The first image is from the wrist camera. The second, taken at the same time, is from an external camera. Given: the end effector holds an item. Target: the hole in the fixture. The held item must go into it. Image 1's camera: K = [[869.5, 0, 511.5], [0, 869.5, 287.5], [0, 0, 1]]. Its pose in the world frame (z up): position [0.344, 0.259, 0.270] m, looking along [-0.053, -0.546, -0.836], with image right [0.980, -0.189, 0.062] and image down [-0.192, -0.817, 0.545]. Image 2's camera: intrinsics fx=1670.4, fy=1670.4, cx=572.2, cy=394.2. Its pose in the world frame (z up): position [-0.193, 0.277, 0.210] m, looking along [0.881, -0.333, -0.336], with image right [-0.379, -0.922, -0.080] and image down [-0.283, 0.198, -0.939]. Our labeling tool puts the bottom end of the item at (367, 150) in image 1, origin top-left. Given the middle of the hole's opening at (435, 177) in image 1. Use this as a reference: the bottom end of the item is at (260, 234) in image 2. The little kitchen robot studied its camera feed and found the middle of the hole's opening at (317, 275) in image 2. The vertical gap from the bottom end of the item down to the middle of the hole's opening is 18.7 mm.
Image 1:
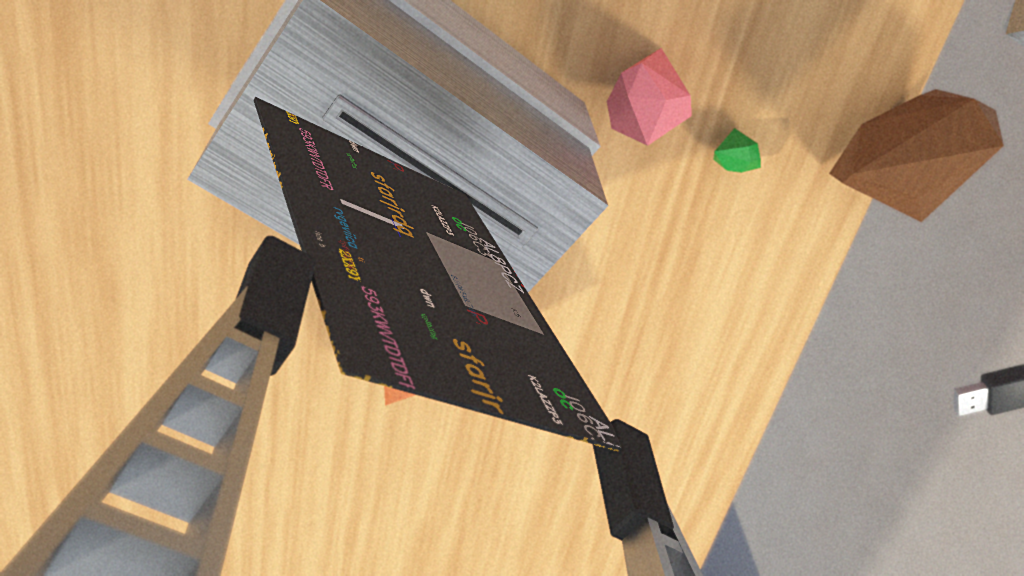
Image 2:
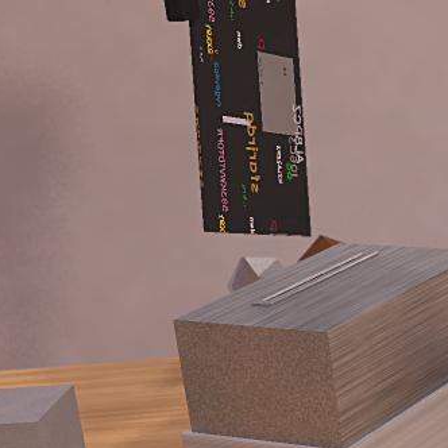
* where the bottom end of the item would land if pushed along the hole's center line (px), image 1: (374, 118)
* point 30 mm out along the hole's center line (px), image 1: (433, 237)
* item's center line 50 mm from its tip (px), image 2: (248, 70)
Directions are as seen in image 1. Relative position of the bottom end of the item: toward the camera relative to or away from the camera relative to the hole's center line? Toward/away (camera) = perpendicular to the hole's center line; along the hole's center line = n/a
toward
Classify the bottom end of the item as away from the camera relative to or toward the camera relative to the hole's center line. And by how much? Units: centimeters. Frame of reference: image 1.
toward, 1.36 cm
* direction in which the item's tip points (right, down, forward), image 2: [0.06, 1.00, 0.04]
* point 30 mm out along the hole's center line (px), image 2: (305, 183)
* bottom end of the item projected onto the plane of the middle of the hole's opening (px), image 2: (268, 292)
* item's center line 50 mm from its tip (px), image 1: (432, 278)
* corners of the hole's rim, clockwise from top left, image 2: (265, 299), (361, 253), (365, 253), (269, 299)
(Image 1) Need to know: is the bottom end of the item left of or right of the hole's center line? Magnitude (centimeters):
left, 1.61 cm
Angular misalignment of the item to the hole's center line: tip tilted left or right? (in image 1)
left
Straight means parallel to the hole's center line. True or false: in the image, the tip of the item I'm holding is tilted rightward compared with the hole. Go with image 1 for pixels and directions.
False
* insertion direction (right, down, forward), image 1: [-0.06, -0.54, 0.84]
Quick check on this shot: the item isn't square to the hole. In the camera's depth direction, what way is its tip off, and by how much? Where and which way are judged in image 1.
Toward the camera, 2°
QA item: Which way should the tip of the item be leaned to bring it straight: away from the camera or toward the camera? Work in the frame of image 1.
The tip should be leaned 2° away from the camera.
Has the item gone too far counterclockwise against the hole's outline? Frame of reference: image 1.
Yes
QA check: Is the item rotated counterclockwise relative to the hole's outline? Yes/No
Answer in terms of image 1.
Yes
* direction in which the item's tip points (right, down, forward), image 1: [-0.35, -0.57, 0.74]
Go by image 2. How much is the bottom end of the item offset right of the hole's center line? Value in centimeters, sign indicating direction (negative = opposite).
-1.59
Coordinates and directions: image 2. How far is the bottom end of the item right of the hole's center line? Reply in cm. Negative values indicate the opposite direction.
-1.59
